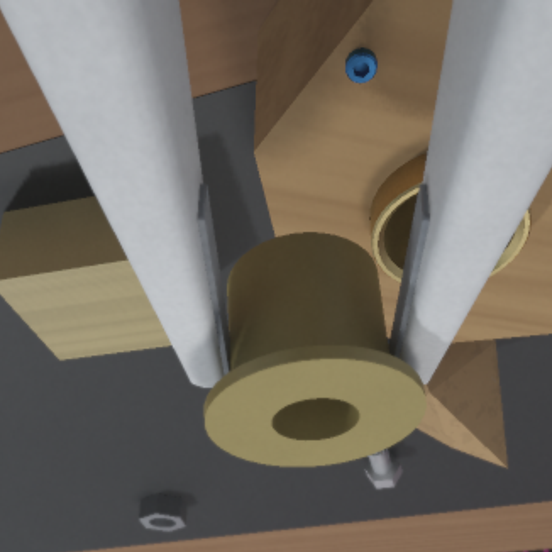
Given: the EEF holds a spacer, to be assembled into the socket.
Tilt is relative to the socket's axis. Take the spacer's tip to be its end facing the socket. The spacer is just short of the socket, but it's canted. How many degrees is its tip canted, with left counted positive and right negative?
+4.1°
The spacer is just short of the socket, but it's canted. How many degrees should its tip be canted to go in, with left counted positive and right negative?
-4.1°
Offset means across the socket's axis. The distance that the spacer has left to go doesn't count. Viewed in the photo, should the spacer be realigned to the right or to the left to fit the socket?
Right
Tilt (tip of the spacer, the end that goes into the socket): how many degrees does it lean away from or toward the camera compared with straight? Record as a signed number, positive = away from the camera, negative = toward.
-2.2°
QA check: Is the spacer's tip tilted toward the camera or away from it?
The tip is tilted 2.2° toward the camera.
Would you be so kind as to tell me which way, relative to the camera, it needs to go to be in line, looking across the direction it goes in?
Away from the camera
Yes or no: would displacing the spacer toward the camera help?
No
